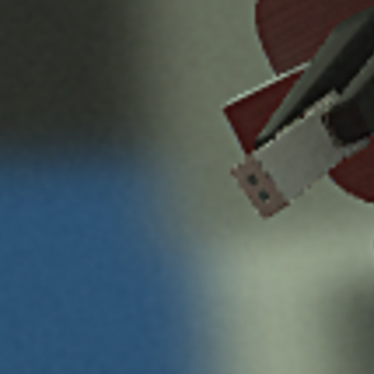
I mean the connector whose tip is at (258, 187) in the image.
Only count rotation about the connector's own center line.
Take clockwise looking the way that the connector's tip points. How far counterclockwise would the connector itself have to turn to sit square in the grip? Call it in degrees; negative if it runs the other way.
10
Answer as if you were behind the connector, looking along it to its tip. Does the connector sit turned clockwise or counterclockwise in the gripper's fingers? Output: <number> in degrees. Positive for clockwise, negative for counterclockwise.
10
